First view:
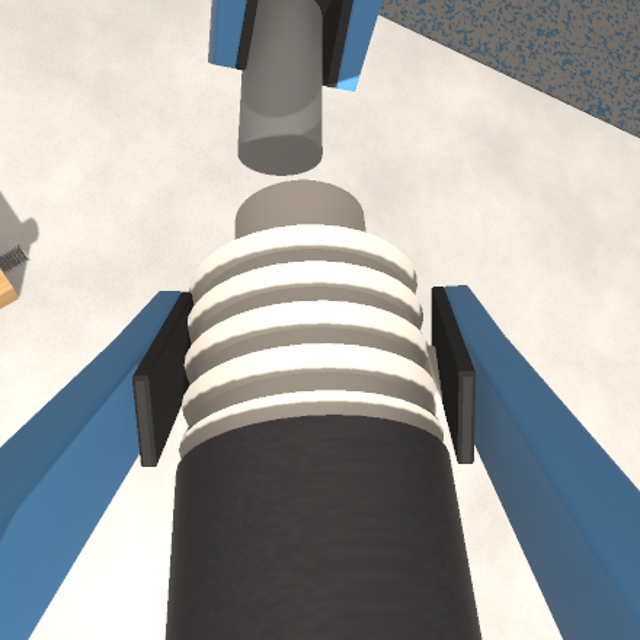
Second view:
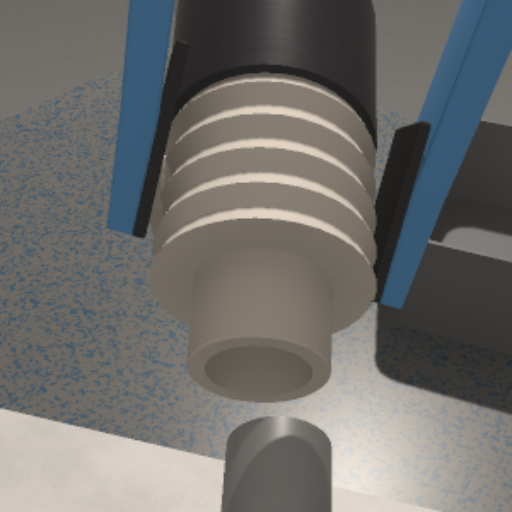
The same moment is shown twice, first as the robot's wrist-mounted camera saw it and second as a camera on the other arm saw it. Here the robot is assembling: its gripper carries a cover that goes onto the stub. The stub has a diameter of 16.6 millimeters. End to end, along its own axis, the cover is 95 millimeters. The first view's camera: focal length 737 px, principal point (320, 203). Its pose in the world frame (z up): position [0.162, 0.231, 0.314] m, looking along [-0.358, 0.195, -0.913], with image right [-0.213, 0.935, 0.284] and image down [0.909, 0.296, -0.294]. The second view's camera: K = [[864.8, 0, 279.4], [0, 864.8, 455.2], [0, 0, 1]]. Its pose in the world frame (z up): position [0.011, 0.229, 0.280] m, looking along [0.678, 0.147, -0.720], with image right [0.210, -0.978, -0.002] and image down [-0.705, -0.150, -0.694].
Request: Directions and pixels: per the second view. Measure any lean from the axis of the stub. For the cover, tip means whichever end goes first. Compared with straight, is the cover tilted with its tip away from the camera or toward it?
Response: It's tilted with its tip away from the camera.
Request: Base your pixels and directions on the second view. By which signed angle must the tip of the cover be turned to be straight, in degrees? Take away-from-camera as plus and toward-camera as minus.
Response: -13.2°
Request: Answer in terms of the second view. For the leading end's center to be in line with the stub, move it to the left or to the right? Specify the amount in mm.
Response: 4 mm right
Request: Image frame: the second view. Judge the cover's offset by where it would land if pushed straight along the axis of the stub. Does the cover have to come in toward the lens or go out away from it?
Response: out
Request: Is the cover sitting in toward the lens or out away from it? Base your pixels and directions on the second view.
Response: in
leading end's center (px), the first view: (299, 221)
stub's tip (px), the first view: (280, 155)
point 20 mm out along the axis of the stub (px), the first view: (277, 249)
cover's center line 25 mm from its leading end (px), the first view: (306, 340)
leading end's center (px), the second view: (258, 372)
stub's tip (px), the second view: (278, 448)
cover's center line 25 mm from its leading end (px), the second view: (265, 246)
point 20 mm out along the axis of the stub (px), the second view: (282, 352)
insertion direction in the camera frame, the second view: [-0.03, 0.82, -0.57]
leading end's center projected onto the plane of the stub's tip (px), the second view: (254, 443)
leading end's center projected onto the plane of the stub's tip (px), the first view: (300, 154)
